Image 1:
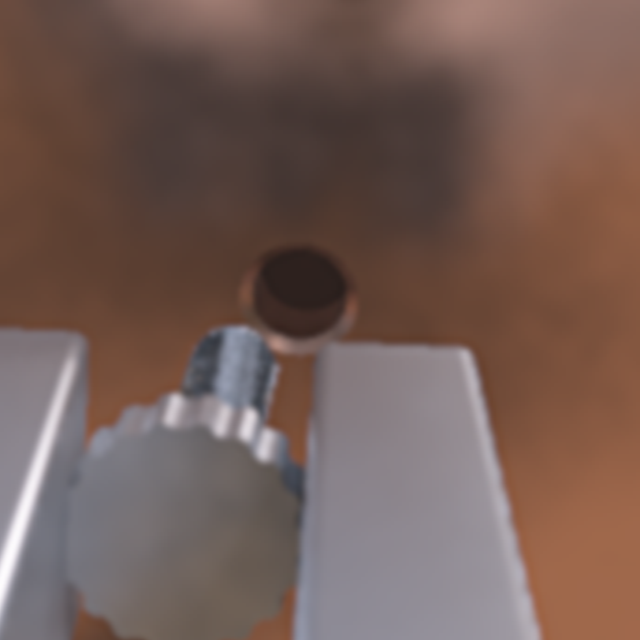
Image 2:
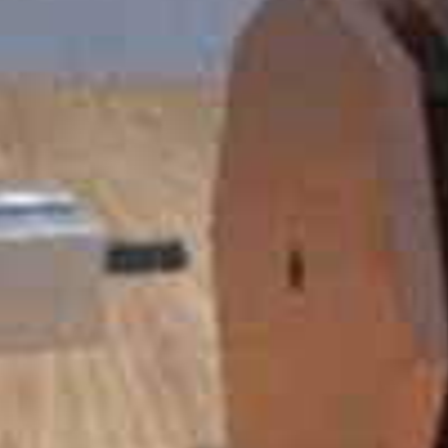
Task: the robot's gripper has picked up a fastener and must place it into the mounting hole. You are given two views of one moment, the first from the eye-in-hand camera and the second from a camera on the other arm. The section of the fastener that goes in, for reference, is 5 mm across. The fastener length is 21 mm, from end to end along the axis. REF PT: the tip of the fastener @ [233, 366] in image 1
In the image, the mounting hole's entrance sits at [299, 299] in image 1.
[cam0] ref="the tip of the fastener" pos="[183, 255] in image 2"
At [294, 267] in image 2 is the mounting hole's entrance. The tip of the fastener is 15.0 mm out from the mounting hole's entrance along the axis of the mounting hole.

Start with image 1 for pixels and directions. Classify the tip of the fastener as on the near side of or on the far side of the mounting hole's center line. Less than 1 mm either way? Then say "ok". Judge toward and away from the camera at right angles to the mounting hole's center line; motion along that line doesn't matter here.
near side
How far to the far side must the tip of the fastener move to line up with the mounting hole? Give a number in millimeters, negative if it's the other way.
1.2
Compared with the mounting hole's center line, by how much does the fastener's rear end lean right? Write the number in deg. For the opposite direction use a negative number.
0
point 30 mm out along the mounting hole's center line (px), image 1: [243, 518]
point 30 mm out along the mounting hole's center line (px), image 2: [74, 276]
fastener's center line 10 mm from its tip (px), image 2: [109, 258]
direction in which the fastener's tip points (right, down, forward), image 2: [0.94, -0.02, 0.34]
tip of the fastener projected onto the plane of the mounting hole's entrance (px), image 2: [289, 251]
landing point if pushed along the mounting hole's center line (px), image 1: [262, 270]
